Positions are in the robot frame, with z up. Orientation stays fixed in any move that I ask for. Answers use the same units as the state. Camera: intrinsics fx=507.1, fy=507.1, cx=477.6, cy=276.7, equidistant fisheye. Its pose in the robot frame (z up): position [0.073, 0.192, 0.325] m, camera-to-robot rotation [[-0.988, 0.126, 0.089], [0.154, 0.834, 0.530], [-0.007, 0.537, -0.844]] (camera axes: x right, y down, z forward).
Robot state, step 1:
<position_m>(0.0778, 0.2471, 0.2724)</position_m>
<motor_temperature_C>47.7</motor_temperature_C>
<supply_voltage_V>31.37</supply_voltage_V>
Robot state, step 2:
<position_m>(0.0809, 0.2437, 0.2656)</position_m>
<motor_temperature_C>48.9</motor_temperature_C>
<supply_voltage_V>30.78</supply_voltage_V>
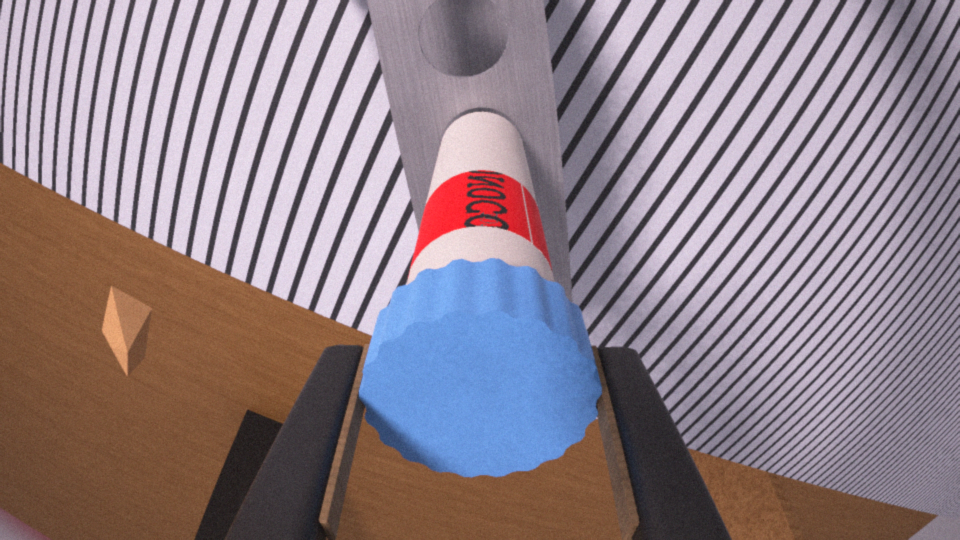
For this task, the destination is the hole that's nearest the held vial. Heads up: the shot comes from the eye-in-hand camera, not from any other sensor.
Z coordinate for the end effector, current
0.2656 m
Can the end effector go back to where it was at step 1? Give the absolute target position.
(0.0778, 0.2471, 0.2724)
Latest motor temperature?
48.9 C
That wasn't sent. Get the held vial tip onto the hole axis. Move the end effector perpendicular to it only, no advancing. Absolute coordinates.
(0.0809, 0.2436, 0.2656)
